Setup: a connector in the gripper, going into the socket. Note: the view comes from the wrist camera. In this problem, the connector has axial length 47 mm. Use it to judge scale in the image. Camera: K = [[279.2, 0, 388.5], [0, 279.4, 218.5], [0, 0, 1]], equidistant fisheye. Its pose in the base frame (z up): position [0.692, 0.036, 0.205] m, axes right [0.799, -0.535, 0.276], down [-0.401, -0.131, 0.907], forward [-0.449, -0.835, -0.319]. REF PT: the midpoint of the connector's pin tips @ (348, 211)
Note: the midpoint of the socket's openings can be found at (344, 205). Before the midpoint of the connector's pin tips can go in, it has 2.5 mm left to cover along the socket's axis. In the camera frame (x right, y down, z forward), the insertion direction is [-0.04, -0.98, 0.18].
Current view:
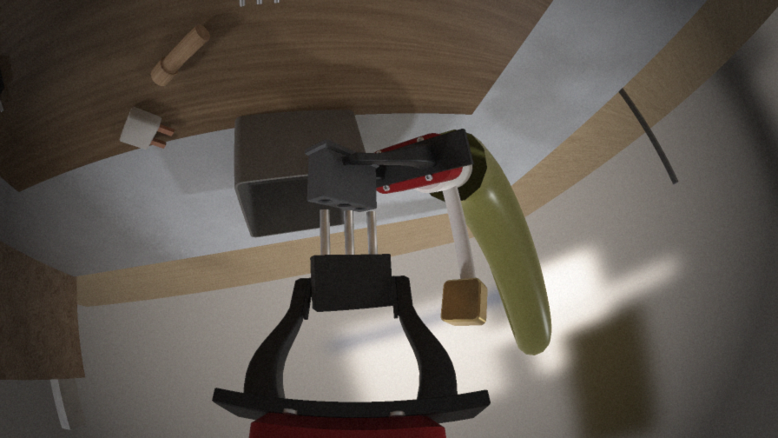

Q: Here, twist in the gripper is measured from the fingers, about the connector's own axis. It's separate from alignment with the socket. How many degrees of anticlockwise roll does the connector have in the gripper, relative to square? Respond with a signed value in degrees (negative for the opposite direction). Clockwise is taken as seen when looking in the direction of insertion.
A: -22.1
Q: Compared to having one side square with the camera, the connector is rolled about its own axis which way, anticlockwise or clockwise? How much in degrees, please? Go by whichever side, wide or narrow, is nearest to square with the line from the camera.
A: Clockwise, 16.2°
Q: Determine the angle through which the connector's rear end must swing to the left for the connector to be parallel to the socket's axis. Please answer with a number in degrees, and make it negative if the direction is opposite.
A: 0.9
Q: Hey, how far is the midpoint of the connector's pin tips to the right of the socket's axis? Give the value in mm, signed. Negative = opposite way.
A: 2.2
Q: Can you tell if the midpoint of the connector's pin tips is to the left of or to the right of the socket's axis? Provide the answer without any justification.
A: Right
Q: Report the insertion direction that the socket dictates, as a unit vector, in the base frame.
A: [0.28, 0.00, -0.96]
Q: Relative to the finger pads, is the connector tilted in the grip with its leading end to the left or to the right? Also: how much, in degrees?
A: Left, 0.9°
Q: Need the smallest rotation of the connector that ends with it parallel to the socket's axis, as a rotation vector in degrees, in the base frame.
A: [0, -1, 0]
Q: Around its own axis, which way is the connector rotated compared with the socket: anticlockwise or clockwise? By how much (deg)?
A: Anticlockwise, 29.9°
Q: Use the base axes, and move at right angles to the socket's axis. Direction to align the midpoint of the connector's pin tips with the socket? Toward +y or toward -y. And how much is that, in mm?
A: +y, 3.1 mm
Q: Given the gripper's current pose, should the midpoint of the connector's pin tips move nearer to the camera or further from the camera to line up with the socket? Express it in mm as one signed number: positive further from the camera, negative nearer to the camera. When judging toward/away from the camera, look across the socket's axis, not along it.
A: -2.2
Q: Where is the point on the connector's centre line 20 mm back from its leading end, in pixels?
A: (349, 251)
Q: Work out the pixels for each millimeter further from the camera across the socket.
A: 0.5
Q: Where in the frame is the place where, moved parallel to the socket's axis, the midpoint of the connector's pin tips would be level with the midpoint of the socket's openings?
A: (348, 206)
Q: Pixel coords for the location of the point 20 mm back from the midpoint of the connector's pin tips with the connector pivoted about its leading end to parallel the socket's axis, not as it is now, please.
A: (349, 251)
